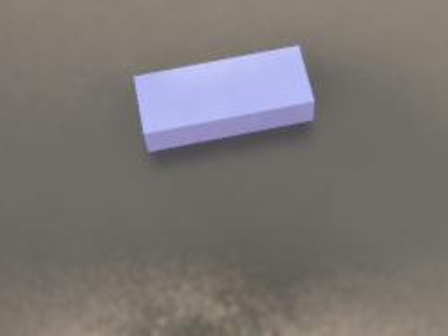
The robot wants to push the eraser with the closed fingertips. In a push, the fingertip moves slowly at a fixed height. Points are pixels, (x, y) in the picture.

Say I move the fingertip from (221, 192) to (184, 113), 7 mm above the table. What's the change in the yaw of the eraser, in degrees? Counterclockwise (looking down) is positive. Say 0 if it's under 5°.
-28
